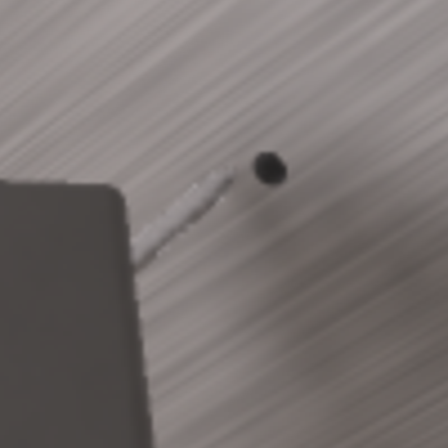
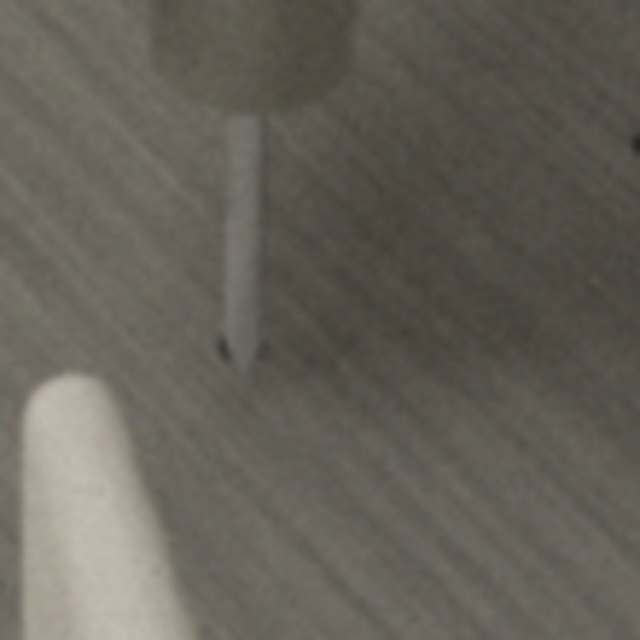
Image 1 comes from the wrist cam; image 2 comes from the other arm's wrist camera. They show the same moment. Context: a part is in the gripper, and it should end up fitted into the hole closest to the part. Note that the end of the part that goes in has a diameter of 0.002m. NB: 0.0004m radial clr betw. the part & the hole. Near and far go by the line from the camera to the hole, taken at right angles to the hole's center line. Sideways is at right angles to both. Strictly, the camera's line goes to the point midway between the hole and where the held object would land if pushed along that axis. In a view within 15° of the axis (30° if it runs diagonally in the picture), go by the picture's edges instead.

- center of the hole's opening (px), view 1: [270, 168]
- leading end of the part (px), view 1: [236, 168]
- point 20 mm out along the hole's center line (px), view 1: [140, 284]
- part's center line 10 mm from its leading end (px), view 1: [169, 226]
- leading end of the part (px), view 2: [243, 379]
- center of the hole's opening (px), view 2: [241, 347]
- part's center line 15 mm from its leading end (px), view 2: [247, 189]
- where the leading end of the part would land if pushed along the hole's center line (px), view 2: [243, 381]
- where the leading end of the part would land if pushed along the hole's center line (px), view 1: [237, 167]
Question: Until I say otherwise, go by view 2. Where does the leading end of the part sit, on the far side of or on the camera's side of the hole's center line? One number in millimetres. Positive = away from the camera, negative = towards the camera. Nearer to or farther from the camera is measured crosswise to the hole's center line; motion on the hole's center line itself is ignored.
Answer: -3
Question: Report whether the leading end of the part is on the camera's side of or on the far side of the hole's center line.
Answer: camera's side
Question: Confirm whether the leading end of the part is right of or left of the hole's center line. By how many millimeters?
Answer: 0 mm
